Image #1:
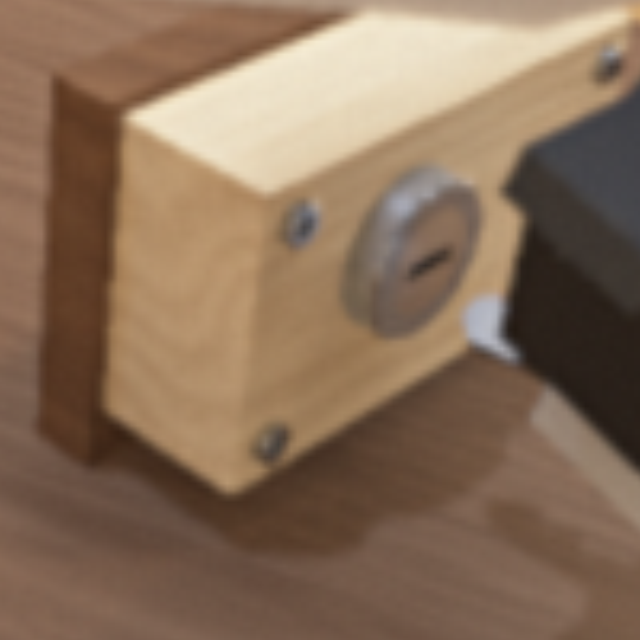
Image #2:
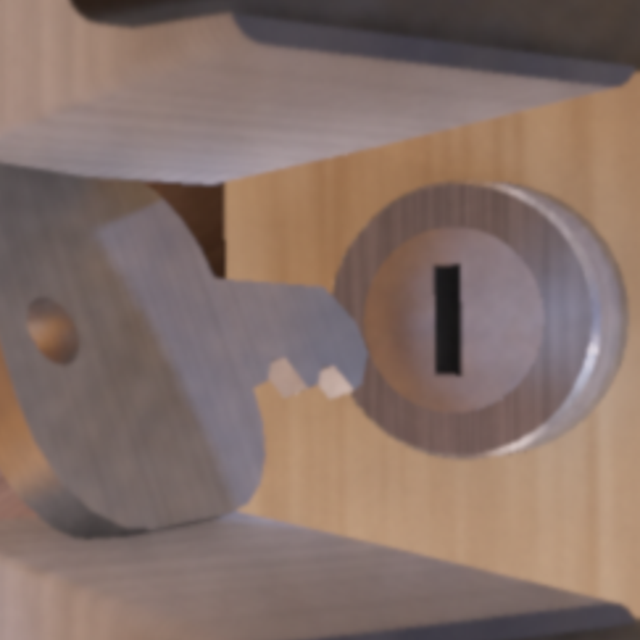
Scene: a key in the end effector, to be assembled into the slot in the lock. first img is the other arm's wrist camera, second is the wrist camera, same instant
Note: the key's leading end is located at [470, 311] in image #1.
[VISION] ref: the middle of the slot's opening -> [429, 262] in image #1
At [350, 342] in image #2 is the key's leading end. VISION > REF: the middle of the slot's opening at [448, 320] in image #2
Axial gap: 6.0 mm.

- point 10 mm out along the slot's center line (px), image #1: [494, 298]
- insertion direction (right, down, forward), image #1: [-0.68, -0.46, 0.57]
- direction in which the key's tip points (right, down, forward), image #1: [-0.66, -0.37, 0.65]
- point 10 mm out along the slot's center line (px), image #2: [376, 321]
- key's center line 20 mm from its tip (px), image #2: [209, 342]
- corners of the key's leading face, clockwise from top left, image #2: [333, 332], [355, 322], [367, 352], [345, 362]
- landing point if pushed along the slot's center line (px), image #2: [393, 340]
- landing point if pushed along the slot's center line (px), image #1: [432, 289]

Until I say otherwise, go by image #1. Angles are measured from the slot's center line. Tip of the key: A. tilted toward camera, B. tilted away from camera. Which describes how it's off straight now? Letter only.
B

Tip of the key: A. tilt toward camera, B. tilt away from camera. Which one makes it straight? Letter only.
A

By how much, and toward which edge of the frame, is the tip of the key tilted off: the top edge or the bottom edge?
5° toward the bottom edge

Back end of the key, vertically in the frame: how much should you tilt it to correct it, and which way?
5°, down

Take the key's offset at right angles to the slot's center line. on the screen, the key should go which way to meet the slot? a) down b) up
b

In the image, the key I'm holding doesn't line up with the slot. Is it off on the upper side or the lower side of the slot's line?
lower

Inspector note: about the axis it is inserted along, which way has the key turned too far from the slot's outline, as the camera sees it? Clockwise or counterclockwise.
counterclockwise

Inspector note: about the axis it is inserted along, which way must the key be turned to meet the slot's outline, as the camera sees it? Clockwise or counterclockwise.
clockwise

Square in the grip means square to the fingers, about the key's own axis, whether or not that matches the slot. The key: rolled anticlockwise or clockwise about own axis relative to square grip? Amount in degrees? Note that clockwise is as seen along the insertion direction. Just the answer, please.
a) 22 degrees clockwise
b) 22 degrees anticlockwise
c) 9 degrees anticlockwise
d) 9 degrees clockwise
b

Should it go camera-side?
Yes.

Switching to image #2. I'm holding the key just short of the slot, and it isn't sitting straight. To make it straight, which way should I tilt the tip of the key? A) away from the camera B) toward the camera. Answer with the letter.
B

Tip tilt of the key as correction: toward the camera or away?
As correction, the tip should be tilted 7° toward the camera.

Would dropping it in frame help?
No

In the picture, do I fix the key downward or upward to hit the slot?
Fix it upward in the picture.
